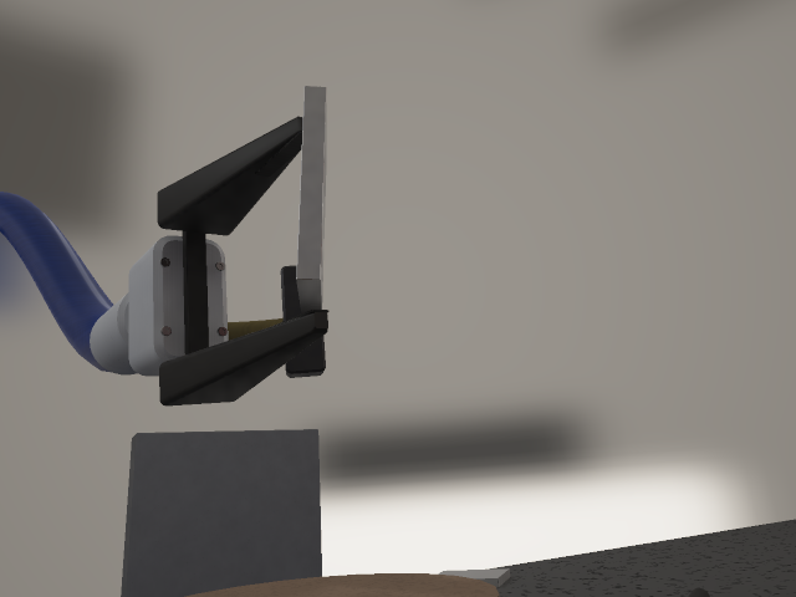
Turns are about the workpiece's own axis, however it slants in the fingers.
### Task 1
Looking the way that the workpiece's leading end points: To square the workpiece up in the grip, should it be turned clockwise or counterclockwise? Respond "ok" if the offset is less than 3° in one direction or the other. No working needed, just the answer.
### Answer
clockwise
